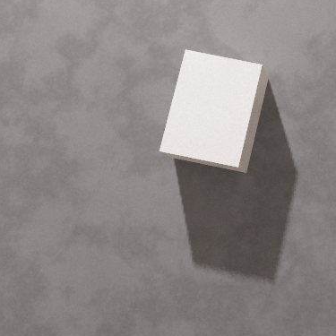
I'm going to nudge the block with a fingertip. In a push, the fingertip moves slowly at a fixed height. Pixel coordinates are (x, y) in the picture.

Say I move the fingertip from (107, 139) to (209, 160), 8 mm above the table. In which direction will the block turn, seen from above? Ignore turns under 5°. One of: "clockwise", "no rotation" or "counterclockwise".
counterclockwise
